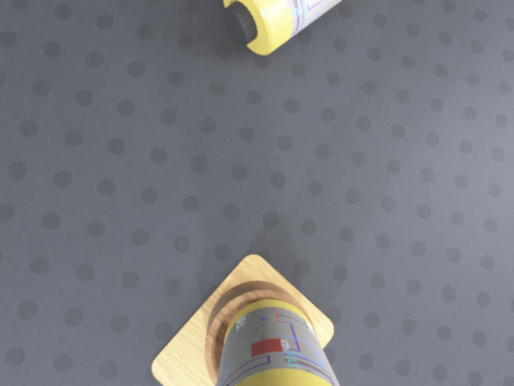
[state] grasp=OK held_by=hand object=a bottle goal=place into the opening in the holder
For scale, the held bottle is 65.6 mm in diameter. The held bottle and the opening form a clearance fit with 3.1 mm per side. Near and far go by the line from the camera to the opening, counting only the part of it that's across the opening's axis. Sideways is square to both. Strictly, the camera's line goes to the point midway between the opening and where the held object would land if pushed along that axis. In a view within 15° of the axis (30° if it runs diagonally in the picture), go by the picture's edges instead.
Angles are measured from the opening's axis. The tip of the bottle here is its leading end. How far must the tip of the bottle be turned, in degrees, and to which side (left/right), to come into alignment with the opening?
7 degrees, left
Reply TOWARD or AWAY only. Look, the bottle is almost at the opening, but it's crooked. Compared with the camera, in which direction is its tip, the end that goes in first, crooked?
TOWARD
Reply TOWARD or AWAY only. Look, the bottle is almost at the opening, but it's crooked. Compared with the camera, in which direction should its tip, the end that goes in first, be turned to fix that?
AWAY
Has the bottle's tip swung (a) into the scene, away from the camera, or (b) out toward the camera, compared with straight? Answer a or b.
b
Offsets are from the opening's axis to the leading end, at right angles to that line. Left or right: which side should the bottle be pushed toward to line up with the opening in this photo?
left
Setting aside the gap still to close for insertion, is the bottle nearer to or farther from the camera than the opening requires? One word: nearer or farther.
nearer
